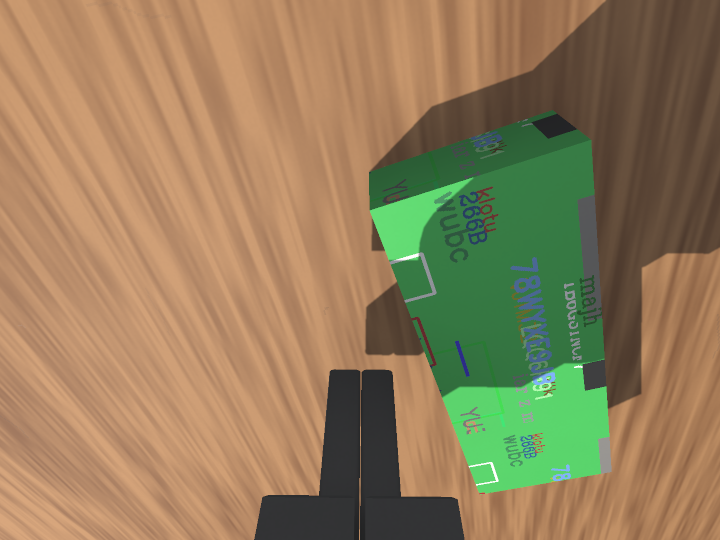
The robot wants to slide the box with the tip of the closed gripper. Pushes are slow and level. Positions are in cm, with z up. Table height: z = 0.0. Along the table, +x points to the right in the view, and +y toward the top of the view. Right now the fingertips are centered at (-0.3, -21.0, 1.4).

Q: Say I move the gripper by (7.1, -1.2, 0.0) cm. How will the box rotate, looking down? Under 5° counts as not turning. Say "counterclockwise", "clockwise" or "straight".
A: counterclockwise

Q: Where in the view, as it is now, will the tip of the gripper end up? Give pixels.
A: (583, 416)

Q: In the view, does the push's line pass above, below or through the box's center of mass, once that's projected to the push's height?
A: Below it
